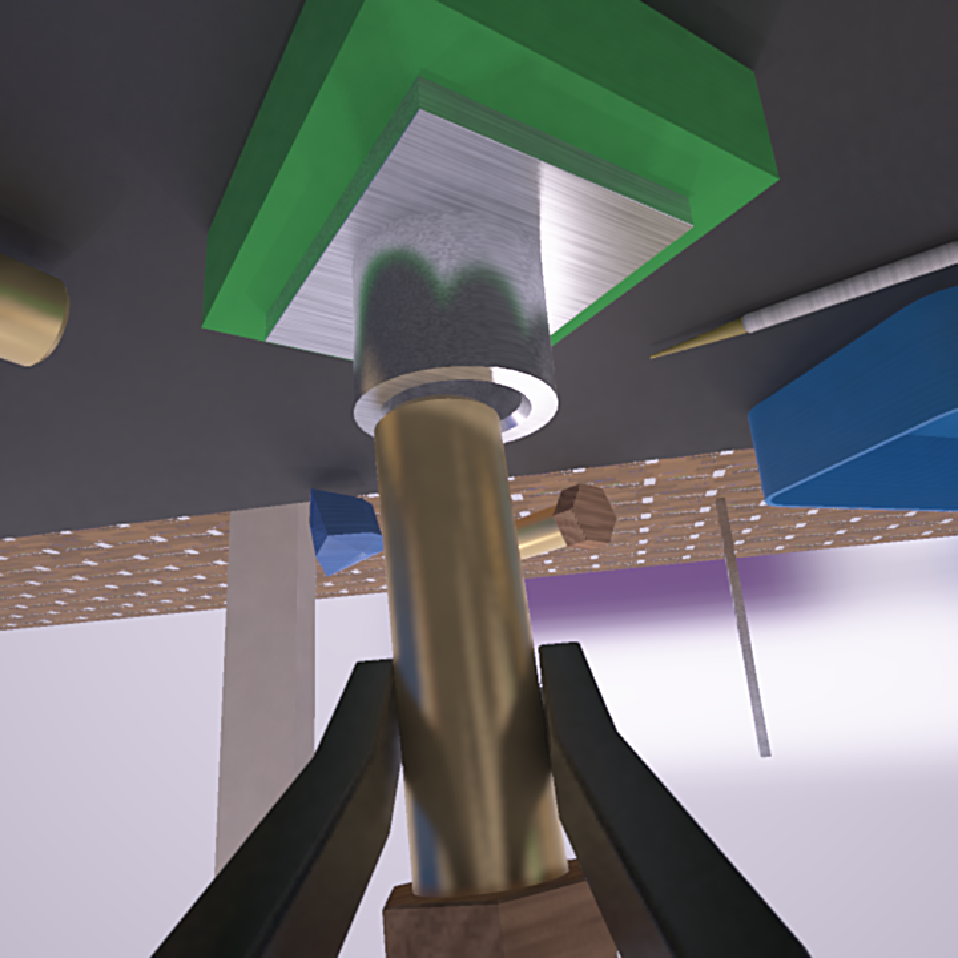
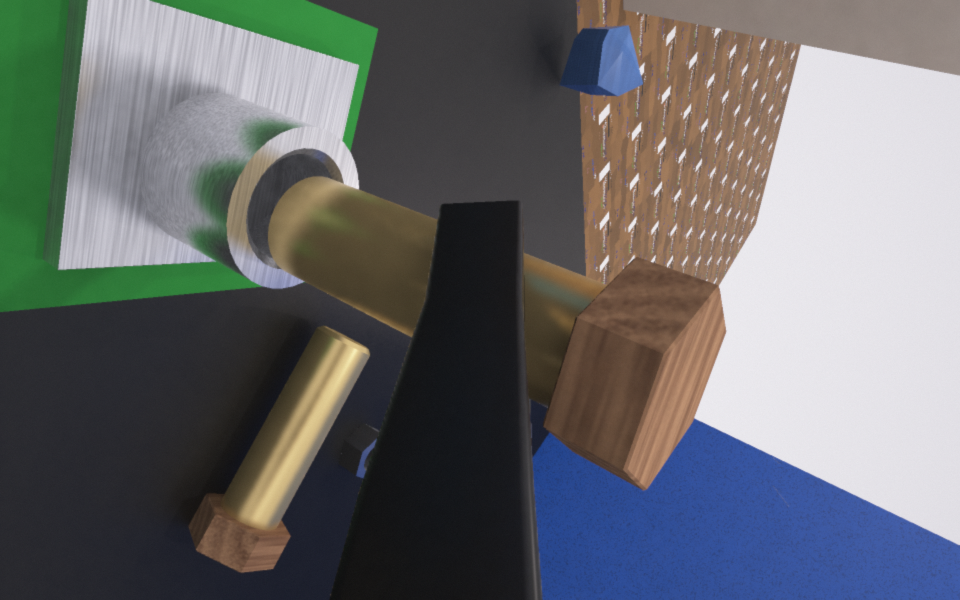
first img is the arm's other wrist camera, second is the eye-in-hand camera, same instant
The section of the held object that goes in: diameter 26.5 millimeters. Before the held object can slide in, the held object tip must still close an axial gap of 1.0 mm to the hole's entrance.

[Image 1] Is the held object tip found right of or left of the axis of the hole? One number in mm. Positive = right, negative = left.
-4
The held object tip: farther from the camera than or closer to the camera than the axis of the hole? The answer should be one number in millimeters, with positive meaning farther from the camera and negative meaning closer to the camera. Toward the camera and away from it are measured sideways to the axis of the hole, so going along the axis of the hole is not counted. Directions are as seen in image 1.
1
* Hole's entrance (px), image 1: (456, 413)
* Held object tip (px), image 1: (435, 419)
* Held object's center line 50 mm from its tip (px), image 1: (464, 661)
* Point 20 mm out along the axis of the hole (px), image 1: (461, 504)
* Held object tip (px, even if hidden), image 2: (306, 224)
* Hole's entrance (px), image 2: (299, 210)
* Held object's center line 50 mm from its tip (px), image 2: (454, 291)
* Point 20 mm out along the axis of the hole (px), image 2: (356, 236)
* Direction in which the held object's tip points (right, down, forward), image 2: [-0.78, -0.35, 0.51]
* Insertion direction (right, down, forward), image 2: [-0.81, -0.38, 0.45]
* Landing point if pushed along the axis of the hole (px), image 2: (304, 223)
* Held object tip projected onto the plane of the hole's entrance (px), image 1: (435, 415)
